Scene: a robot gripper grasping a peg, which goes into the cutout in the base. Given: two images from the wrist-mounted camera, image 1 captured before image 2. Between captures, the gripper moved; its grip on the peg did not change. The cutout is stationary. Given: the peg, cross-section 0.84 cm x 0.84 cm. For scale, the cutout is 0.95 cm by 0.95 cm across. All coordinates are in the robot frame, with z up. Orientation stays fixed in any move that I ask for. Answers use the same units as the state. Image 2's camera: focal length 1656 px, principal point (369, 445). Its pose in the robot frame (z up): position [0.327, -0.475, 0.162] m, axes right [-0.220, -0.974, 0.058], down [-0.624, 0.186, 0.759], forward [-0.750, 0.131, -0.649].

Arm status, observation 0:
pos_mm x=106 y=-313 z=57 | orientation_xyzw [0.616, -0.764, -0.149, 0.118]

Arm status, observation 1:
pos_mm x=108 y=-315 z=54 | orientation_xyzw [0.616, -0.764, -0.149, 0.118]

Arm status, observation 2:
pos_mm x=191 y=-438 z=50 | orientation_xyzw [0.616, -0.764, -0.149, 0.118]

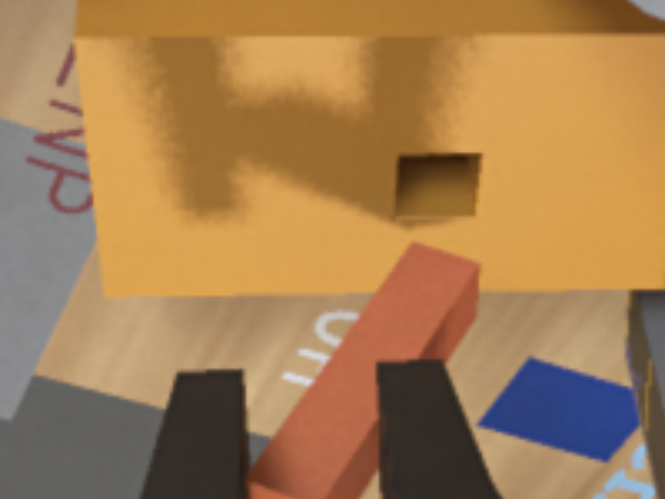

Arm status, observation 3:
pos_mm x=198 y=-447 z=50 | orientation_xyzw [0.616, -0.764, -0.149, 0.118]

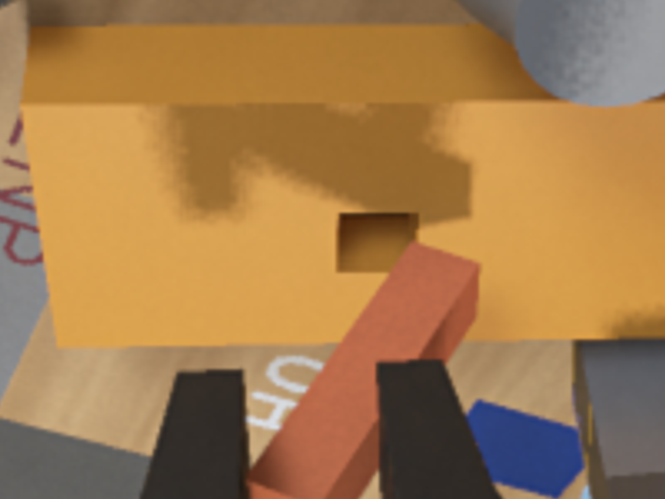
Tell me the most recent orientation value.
[0.616, -0.764, -0.149, 0.118]
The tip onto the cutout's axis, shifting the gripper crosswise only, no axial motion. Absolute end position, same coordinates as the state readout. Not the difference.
x=196 y=-439 z=50
